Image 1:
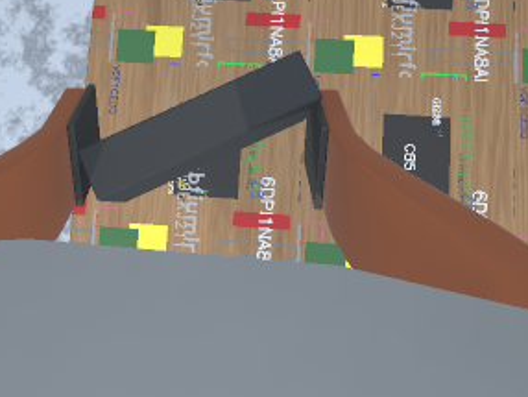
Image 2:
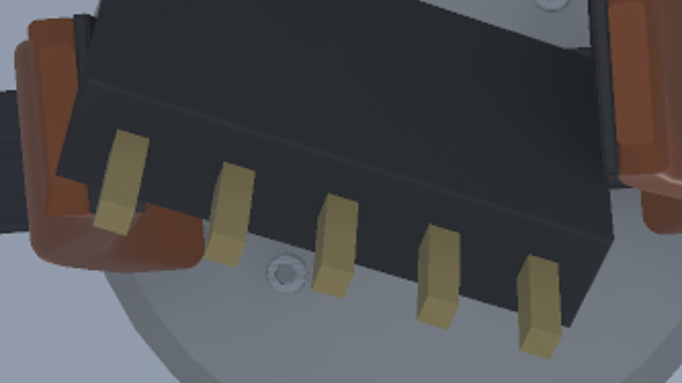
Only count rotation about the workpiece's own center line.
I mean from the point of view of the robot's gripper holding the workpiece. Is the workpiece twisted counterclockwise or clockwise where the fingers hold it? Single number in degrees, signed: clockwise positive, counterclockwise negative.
-25
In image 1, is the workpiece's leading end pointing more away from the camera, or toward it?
away
